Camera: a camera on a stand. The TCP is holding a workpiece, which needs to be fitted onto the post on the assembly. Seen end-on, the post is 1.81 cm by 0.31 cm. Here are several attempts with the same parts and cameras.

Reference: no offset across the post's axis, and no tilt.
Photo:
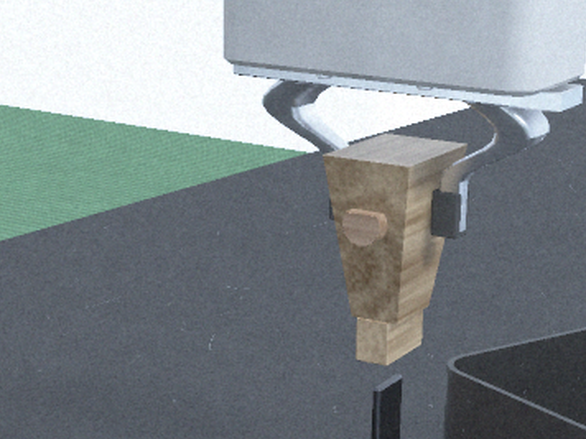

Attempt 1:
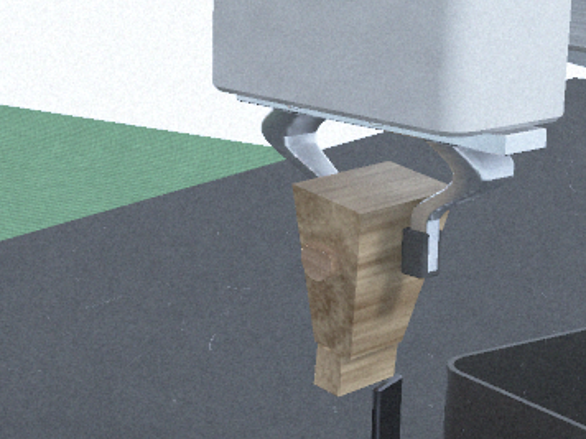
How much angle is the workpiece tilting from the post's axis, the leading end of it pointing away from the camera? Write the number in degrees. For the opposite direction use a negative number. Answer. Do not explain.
7

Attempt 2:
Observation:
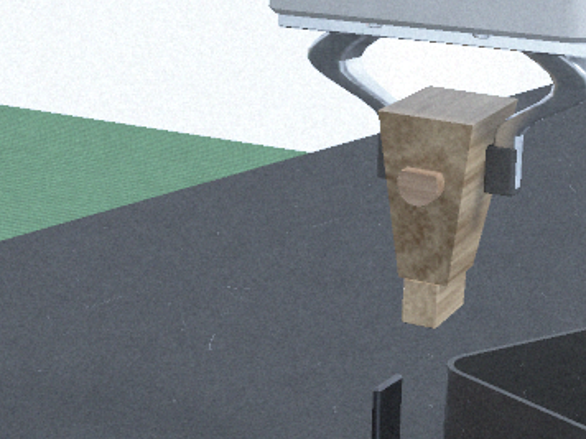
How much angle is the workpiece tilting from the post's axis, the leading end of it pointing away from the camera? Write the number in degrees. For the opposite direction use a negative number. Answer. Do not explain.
3

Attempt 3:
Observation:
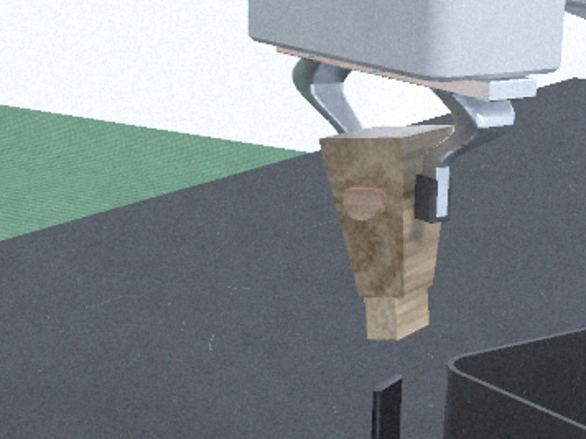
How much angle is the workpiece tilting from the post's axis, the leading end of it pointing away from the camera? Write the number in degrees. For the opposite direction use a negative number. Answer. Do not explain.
-6

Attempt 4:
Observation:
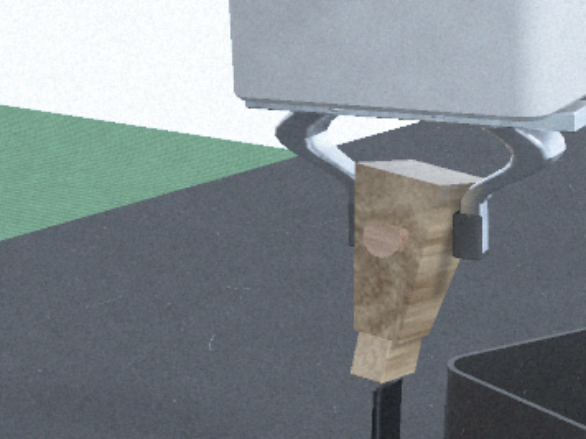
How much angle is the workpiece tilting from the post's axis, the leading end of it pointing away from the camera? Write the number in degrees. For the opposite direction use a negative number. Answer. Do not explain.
-5

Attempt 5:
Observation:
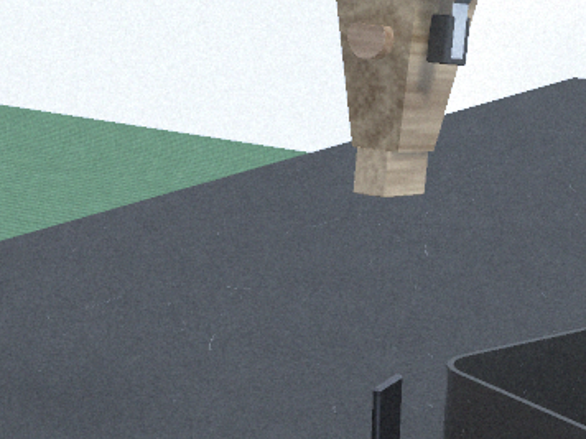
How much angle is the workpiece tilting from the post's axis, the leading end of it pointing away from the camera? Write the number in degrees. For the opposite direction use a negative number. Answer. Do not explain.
-7
